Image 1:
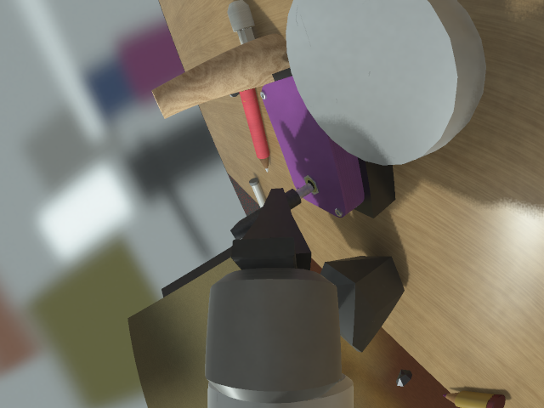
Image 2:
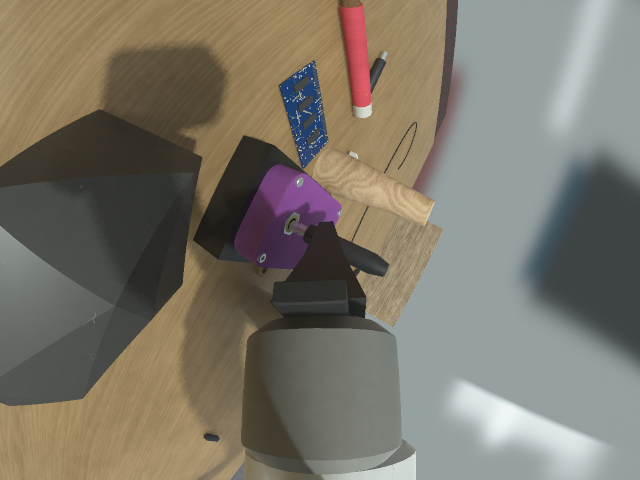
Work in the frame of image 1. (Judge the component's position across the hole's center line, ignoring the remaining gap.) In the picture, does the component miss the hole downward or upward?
It misses downward in the picture.
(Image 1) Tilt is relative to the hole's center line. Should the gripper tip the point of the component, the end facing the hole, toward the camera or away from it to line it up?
Away from it
